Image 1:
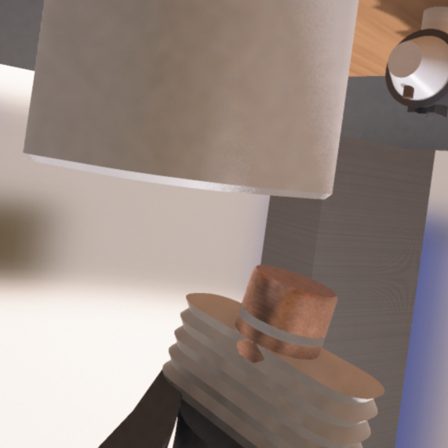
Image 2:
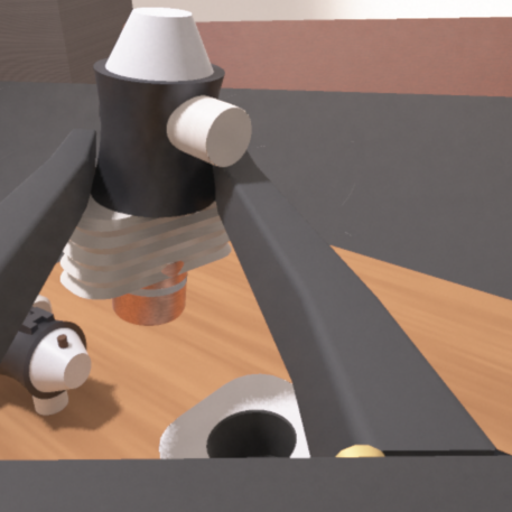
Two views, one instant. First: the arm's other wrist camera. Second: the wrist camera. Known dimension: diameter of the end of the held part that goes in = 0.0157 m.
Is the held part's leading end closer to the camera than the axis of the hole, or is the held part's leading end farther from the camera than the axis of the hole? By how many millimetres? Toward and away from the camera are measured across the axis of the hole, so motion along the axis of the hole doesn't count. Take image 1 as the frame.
26.9 mm farther
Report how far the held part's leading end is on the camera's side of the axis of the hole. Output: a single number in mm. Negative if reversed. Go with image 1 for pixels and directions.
-26.9
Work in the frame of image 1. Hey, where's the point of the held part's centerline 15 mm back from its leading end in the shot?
(269,360)
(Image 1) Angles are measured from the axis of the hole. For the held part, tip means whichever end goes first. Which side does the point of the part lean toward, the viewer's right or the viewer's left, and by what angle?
The viewer's right, 11°
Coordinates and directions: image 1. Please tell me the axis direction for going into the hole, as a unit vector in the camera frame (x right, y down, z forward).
[0.14, -0.99, 0.01]
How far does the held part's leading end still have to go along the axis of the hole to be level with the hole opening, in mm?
15.9 mm
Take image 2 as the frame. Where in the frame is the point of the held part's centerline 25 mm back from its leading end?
(153,198)
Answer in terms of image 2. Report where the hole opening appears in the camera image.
(251,440)
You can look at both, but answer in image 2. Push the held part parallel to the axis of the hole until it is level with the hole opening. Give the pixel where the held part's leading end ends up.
(159,369)
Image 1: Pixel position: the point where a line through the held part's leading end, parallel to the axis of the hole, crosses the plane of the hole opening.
(308,191)
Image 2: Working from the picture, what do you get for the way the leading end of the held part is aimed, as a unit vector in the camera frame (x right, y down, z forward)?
[-0.08, 0.96, 0.26]
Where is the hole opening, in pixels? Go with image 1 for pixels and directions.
(195,181)
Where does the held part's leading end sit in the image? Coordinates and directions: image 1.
(295,280)
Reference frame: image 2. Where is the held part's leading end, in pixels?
(148,306)
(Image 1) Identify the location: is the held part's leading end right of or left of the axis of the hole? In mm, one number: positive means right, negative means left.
16.6
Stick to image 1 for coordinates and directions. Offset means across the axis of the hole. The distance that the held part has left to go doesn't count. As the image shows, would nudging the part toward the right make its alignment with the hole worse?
Yes
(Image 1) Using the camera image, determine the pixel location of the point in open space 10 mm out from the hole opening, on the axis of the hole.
(184,260)
